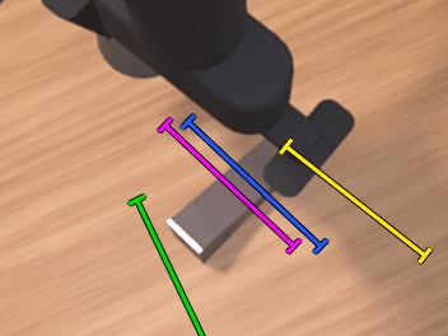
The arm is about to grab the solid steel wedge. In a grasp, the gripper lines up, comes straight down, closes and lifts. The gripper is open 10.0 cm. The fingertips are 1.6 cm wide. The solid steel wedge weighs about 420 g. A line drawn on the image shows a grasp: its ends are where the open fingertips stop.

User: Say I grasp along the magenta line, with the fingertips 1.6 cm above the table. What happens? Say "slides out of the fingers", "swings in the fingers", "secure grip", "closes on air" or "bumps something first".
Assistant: secure grip
